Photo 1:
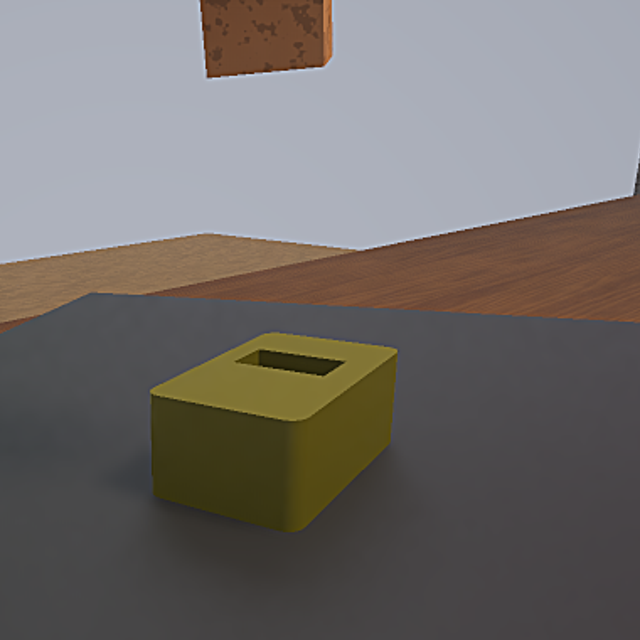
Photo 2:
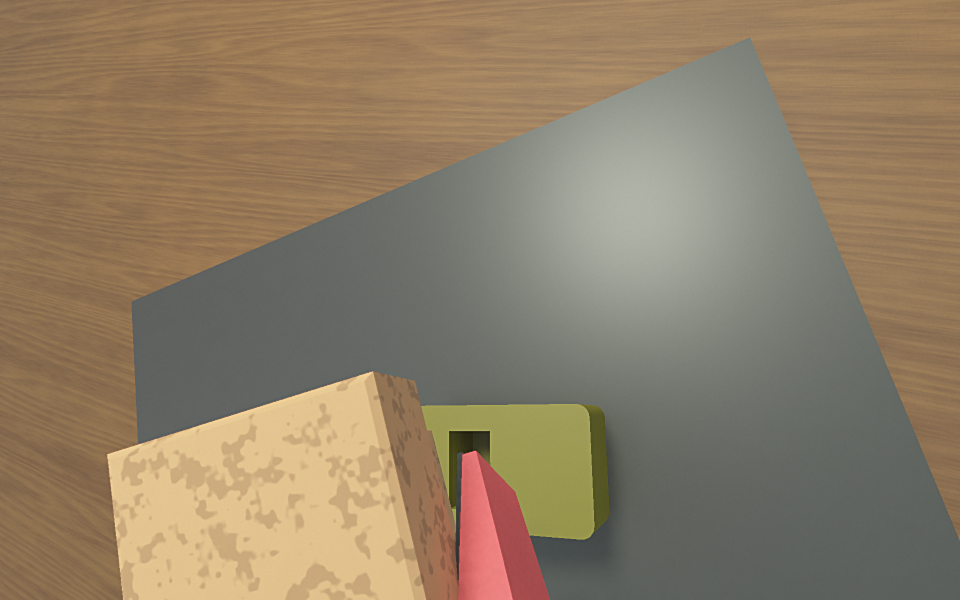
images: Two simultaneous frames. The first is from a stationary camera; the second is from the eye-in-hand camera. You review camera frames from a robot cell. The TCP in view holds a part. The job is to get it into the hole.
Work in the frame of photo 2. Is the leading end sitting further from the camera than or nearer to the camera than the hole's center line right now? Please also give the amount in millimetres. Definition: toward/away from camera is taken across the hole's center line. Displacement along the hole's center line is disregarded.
Nearer, 20 mm
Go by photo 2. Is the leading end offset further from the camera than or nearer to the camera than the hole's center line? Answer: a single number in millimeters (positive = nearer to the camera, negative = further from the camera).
+20
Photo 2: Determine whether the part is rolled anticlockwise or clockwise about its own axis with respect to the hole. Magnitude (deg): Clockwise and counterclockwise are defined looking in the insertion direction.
Anticlockwise, 15.5 degrees
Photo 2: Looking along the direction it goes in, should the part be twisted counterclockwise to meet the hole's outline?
No.
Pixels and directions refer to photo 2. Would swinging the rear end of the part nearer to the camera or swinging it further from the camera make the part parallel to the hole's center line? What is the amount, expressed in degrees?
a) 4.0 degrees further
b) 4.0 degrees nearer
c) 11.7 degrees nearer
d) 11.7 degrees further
d
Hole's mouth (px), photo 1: (289, 361)
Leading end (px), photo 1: (270, 67)
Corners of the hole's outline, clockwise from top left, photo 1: (233, 362), (259, 349), (346, 361), (324, 376)
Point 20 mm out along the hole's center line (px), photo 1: (292, 294)
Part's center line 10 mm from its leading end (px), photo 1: (267, 21)
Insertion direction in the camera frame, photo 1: [0.03, 0.94, 0.33]
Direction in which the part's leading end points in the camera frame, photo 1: [0.14, 0.86, 0.49]
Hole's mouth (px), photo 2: (469, 470)
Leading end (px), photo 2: (414, 499)
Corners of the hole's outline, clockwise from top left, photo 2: (449, 430), (489, 431), (490, 511), (449, 508)
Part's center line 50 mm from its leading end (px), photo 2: (310, 548)
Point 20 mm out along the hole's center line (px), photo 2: (445, 475)
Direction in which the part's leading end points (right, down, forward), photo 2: [0.20, 0.19, 0.96]
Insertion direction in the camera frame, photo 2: [0.40, 0.17, 0.90]
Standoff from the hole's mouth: 79 mm
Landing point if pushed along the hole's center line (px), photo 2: (521, 468)
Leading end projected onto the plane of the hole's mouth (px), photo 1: (262, 380)
